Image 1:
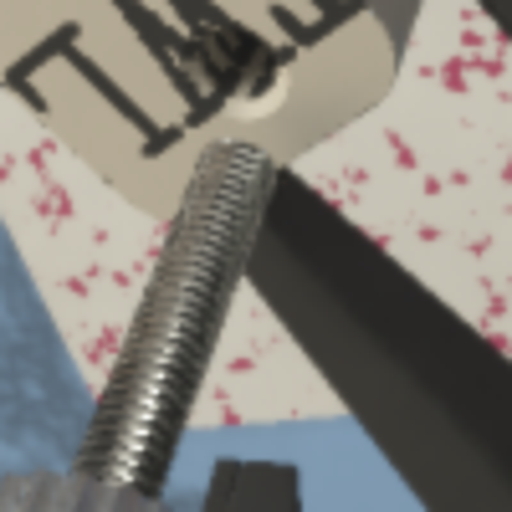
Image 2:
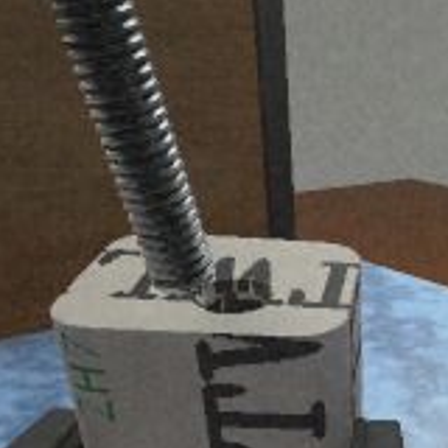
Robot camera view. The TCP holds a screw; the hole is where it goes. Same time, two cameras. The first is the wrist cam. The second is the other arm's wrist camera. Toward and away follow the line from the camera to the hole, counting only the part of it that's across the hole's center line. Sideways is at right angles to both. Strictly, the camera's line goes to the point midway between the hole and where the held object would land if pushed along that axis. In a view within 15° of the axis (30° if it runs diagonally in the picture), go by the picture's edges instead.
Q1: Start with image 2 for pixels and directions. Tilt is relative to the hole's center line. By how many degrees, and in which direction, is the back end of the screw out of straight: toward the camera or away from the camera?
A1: 4.0°, toward the camera
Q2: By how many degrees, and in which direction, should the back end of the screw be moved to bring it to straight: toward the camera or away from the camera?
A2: 4.0°, away from the camera
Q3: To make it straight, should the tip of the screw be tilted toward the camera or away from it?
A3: The tip should be tilted 4.0° toward the camera.
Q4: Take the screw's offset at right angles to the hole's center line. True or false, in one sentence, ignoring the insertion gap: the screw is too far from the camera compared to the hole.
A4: False, it is not too far from the camera.
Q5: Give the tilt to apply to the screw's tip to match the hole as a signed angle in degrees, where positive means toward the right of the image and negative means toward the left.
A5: -8.9°
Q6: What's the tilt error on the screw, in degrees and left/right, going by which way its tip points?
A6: 8.9° right
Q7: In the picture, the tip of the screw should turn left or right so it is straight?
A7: left
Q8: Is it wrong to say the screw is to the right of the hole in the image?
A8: Yes
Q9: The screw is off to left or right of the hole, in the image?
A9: Left
